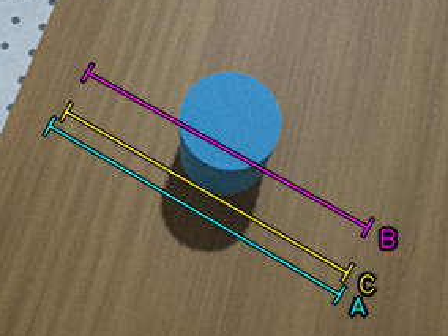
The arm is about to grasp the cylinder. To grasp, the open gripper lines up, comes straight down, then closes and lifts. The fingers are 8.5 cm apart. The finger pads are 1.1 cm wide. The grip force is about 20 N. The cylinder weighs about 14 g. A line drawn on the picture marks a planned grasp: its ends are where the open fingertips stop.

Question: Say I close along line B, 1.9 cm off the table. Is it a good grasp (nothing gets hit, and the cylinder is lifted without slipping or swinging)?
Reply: Yes
